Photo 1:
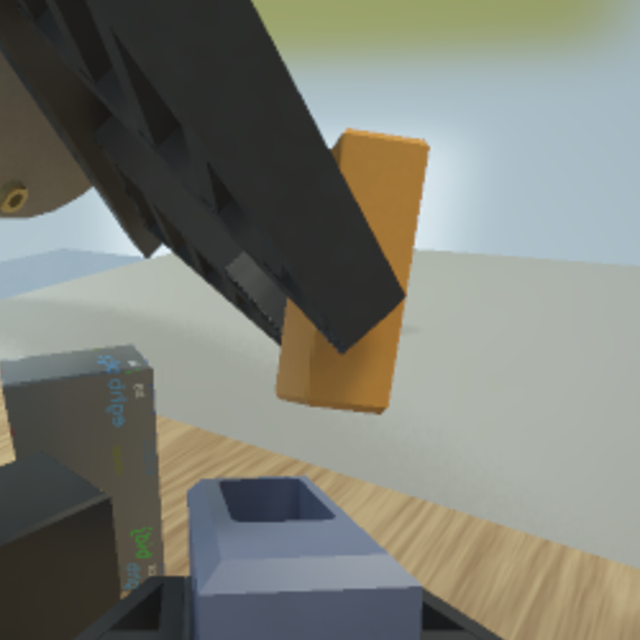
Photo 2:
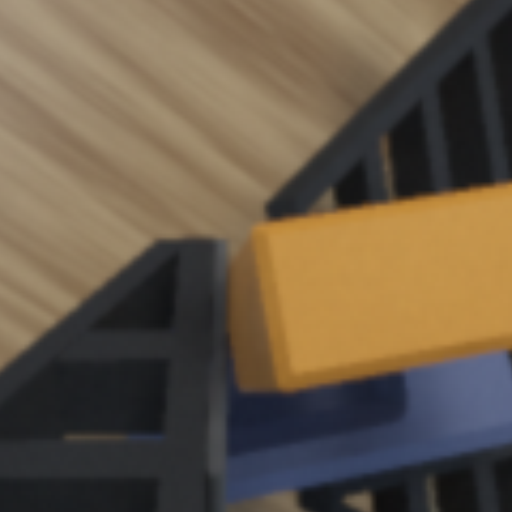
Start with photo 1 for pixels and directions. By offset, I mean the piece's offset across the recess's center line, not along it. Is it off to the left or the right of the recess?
right
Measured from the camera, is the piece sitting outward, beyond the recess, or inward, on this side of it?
Inward
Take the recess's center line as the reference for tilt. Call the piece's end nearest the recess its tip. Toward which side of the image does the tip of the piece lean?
Left
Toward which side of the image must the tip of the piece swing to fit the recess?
Right
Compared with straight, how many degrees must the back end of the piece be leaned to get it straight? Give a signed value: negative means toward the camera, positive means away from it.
-4°
